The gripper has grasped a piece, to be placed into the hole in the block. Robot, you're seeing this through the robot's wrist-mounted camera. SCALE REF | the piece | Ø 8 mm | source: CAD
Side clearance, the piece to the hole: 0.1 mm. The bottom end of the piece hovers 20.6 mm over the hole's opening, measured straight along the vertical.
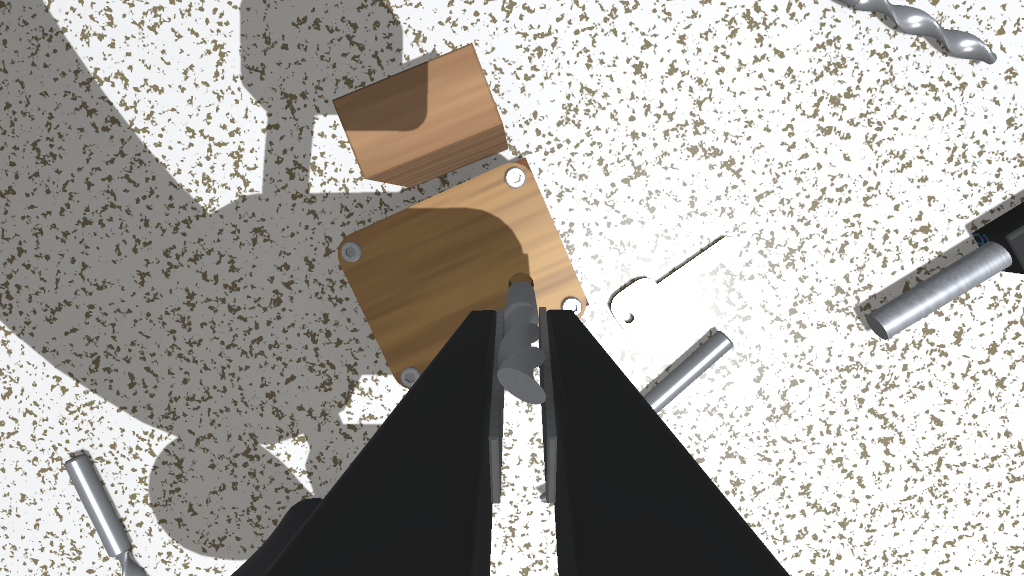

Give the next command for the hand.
It's lined up and straight, so guide it straight in.
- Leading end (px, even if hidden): (521, 293)
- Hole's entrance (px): (521, 285)
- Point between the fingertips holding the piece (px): (521, 334)
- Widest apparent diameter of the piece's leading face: 22 px
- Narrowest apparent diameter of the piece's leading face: 21 px
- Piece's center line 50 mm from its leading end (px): (521, 326)
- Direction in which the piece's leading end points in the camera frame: [0.02, -0.13, 0.99]
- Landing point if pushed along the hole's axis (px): (521, 285)
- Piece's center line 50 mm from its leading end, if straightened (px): (521, 326)
